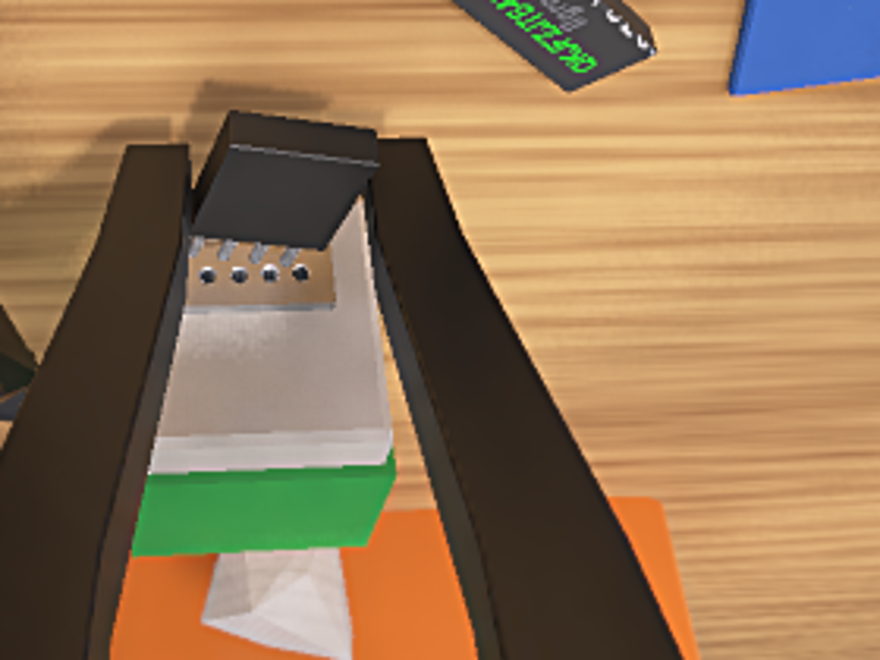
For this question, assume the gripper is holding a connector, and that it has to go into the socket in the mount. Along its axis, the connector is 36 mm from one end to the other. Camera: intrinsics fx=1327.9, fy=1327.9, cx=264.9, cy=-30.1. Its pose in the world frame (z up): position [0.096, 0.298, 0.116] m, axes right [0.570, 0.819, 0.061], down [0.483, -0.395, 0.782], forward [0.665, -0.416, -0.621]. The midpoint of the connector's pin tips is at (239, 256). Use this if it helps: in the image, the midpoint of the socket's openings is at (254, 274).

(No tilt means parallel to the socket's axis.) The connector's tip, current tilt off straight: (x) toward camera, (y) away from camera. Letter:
x
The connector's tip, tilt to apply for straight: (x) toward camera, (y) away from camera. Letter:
y
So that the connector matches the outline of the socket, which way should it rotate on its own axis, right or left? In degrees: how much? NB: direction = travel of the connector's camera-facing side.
2 degrees right
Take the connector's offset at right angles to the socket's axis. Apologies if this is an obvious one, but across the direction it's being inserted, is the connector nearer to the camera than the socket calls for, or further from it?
nearer
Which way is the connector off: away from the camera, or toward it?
toward
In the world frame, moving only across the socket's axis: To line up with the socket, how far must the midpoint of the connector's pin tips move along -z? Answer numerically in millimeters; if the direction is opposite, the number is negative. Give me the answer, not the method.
1
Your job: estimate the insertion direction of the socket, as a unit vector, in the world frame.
[0.78, -0.62, 0.00]
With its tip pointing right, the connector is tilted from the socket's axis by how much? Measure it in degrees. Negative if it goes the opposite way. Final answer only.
-12
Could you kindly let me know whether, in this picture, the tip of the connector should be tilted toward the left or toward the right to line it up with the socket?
The tip should be tilted toward the right.
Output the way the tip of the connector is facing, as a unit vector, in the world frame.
[0.64, -0.77, 0.01]
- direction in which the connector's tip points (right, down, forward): [-0.27, 0.62, 0.74]
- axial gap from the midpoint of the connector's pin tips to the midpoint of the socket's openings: 8 mm
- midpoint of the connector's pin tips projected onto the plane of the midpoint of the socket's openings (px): (236, 279)
